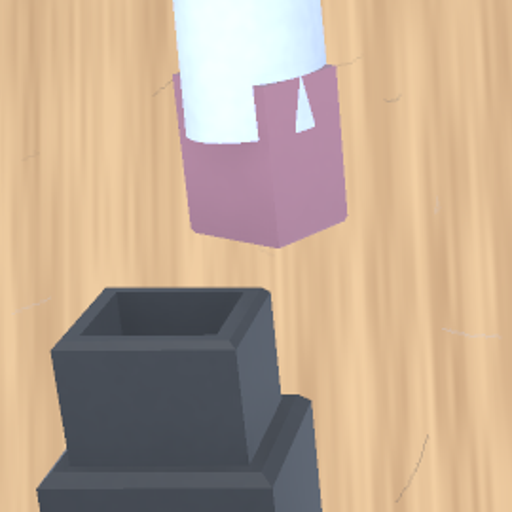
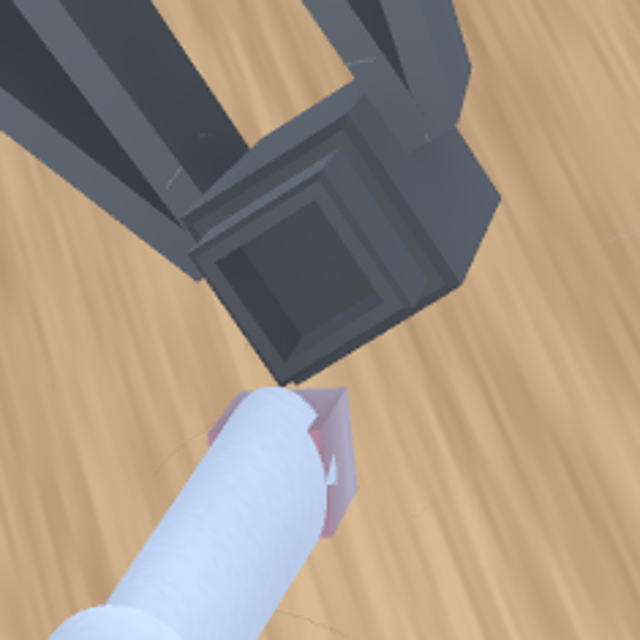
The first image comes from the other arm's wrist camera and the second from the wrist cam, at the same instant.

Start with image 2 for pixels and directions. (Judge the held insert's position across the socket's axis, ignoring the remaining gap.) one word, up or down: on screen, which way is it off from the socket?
down

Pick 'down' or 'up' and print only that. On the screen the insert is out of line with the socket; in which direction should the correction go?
up

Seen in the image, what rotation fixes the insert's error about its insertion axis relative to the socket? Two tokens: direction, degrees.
anticlockwise 29

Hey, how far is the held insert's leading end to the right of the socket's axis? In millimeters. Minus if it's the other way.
0.0

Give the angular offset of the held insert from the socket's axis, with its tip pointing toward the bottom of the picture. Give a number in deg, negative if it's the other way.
1

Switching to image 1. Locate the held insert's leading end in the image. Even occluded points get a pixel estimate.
(270, 227)

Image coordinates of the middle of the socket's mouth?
(164, 312)

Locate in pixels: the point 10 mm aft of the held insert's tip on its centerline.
(253, 55)

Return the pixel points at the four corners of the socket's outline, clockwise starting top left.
(116, 292), (244, 292), (216, 335), (79, 335)

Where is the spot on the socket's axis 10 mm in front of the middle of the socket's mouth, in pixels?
(140, 133)

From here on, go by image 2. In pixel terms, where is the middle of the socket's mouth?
(299, 282)

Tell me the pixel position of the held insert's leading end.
(300, 439)

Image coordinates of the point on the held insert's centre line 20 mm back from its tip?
(229, 550)

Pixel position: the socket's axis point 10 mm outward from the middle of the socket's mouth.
(268, 325)

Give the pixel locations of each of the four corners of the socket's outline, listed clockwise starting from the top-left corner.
(214, 262), (315, 199), (384, 302), (284, 363)

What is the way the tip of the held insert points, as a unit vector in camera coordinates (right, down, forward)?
[0.04, -0.34, 0.94]

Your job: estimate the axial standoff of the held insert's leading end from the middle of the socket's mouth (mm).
2.7

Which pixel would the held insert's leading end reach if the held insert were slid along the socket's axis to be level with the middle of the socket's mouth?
(308, 425)

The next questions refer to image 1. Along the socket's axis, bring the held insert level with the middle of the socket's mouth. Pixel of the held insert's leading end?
(275, 270)

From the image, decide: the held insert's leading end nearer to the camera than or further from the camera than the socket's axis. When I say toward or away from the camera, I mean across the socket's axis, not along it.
further
